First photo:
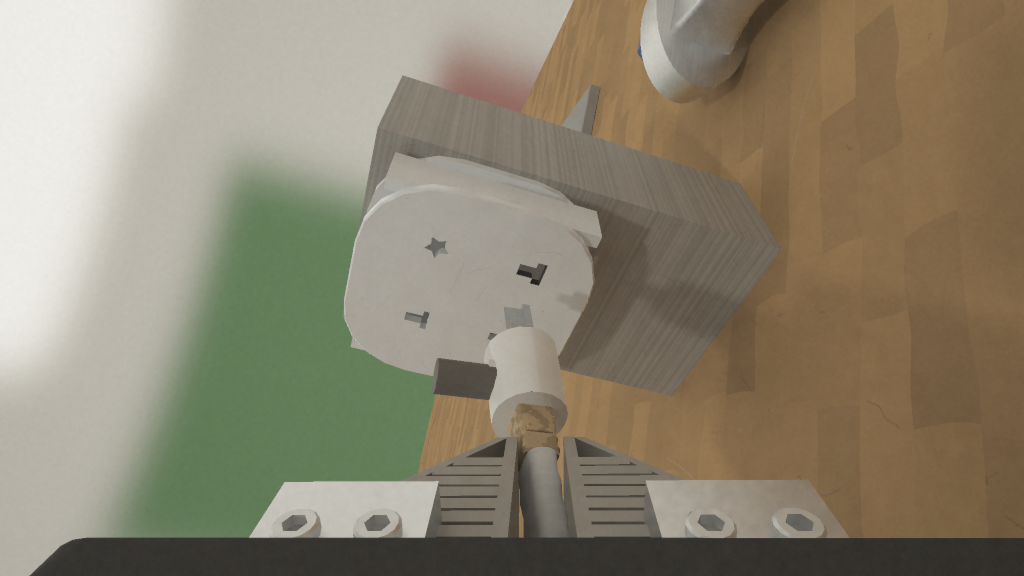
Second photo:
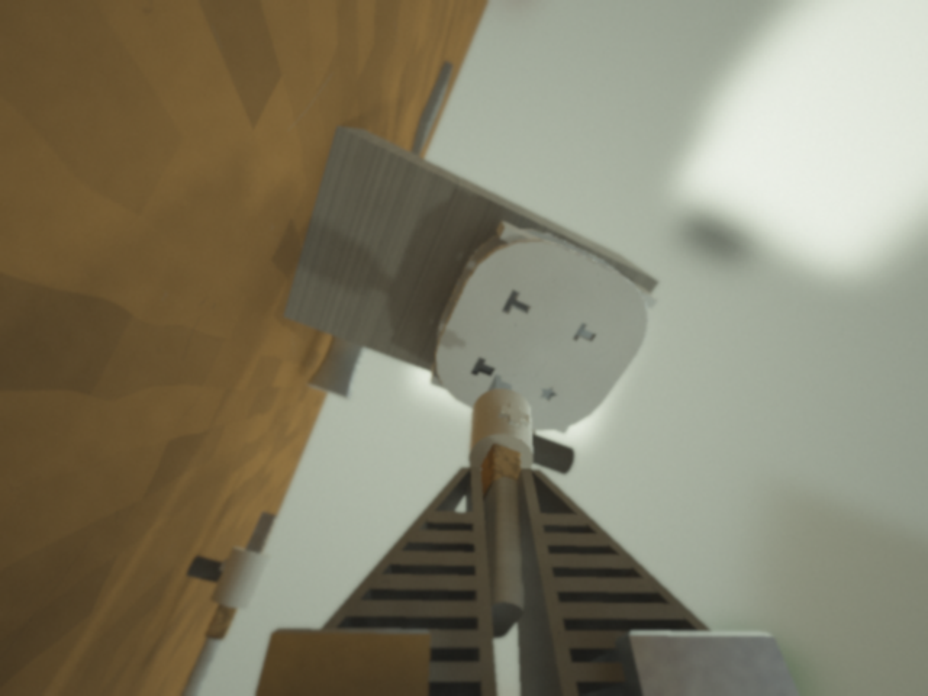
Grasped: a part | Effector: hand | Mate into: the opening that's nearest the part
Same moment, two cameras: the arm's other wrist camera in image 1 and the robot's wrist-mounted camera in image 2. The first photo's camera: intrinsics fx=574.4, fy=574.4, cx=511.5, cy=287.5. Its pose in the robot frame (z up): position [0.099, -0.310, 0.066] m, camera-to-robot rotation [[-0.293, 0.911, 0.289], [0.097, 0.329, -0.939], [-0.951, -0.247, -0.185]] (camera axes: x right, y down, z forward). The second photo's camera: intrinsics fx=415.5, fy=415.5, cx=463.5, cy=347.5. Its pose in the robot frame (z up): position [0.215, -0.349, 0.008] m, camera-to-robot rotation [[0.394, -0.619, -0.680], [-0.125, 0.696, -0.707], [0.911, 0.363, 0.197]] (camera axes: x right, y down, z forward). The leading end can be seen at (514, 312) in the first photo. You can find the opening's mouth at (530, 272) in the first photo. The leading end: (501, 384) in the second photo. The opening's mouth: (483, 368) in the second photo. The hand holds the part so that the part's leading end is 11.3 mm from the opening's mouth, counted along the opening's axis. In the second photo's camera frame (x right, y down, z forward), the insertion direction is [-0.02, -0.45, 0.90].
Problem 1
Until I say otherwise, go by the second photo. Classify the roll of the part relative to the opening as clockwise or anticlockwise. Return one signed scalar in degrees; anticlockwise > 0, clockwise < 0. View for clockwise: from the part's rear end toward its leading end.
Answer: 3

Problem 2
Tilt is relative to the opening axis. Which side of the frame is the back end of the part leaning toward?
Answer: Left

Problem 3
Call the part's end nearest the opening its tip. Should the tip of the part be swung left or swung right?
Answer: It should be swung left.

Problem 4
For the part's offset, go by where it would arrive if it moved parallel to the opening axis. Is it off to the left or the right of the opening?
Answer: right

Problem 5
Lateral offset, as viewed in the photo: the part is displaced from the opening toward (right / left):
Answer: Right

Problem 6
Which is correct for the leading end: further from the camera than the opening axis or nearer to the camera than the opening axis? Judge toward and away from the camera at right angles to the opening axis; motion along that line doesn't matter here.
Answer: Nearer
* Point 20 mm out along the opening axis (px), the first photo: (532, 334)
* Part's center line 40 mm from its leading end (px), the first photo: (538, 477)
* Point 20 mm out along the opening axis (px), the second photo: (488, 408)
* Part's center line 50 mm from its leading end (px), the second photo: (500, 555)
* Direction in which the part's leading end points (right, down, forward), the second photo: [0.08, -0.46, 0.89]
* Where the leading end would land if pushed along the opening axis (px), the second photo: (497, 364)
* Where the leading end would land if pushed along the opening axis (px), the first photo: (514, 279)

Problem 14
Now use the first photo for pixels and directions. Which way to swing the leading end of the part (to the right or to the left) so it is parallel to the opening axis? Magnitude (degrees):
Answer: Right, 6°
